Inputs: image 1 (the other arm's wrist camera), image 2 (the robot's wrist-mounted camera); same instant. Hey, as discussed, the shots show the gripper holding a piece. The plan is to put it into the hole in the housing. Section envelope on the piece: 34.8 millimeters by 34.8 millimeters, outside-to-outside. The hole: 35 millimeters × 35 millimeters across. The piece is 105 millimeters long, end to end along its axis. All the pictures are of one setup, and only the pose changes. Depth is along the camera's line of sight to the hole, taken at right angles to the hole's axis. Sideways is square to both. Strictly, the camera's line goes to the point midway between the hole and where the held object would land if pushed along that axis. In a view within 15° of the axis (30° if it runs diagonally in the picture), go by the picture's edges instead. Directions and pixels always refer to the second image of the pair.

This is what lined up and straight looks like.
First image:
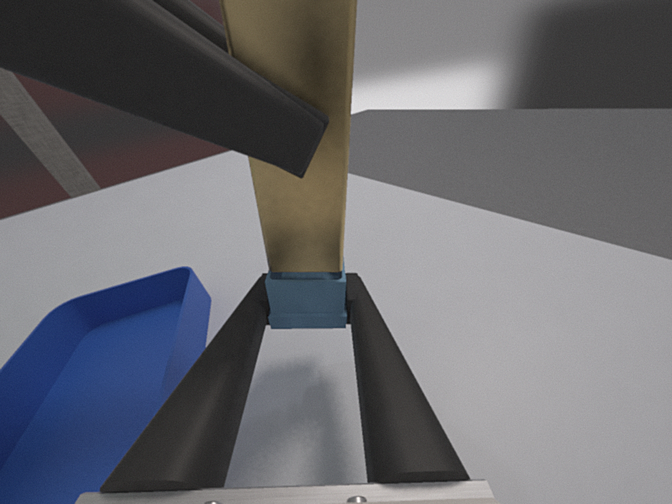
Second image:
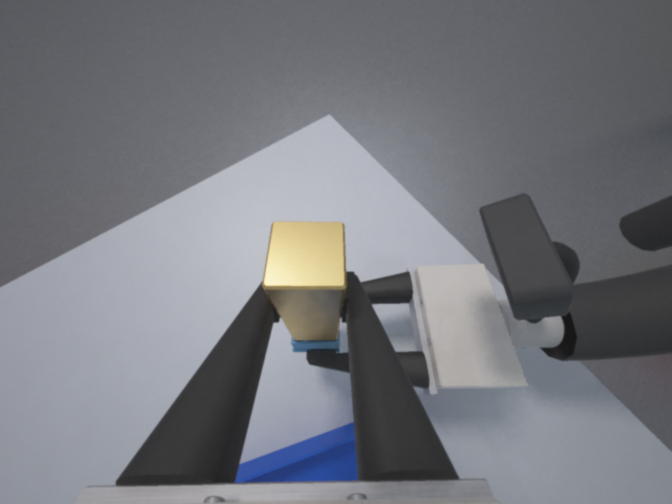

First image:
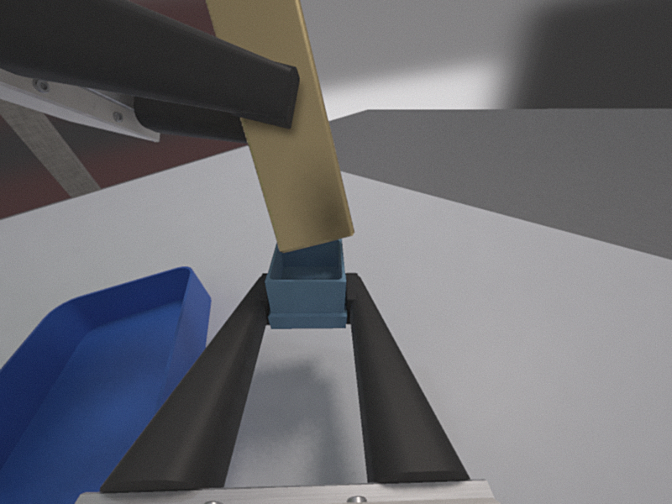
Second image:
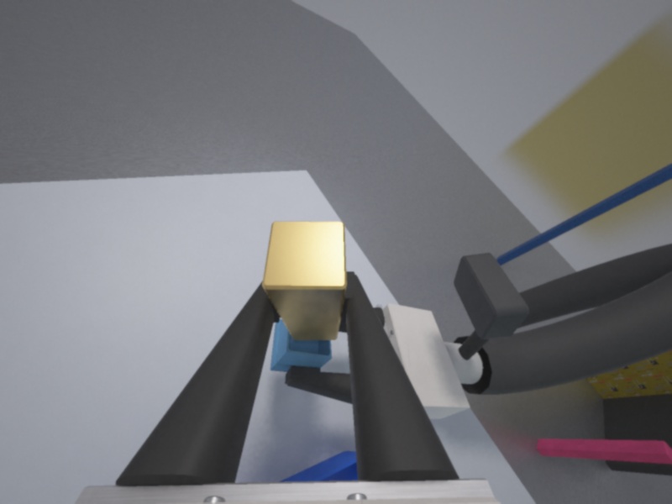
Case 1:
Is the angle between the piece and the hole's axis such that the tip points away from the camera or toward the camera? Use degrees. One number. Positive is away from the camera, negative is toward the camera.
+28
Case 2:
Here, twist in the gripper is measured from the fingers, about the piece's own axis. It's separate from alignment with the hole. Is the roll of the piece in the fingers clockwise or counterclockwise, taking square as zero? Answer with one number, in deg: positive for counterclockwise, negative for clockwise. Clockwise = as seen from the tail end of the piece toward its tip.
0
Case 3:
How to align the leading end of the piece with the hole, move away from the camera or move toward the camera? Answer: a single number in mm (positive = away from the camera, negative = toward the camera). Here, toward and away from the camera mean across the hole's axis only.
-5.4
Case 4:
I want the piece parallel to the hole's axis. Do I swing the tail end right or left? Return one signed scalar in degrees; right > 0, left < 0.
+12
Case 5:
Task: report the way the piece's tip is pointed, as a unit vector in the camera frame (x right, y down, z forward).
[-0.03, 0.51, 0.86]
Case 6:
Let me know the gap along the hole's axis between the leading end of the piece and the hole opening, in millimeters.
11.1 mm

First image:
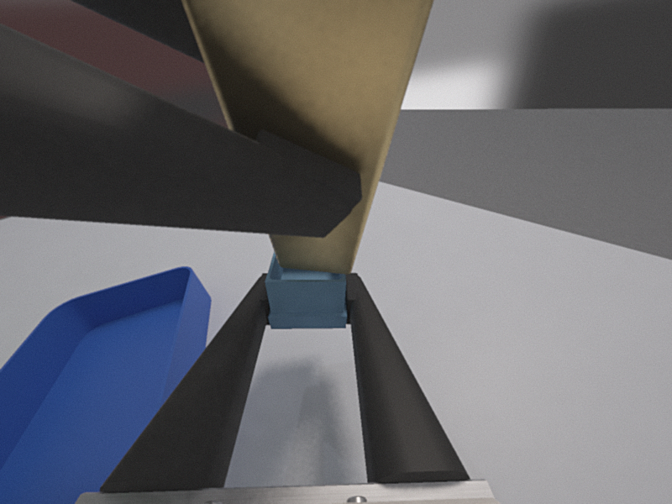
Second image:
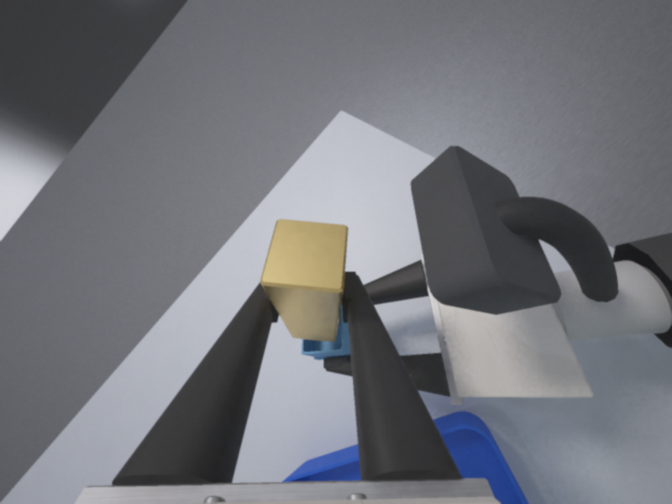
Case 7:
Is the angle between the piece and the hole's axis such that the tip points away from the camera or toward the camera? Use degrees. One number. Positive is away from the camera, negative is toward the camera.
+23
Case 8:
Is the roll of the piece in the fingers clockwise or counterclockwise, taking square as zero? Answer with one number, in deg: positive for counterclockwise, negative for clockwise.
-6
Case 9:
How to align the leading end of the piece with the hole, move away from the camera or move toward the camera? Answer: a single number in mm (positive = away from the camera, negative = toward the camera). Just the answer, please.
-2.5
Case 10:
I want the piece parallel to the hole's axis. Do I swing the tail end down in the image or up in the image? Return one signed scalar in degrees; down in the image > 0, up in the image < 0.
+13
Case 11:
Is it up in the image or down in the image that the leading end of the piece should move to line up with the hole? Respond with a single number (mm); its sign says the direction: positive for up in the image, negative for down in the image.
-5.5
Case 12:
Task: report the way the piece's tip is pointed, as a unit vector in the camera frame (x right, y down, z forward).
[-0.03, 0.51, 0.86]
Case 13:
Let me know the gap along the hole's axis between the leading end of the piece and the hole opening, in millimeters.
10.9 mm
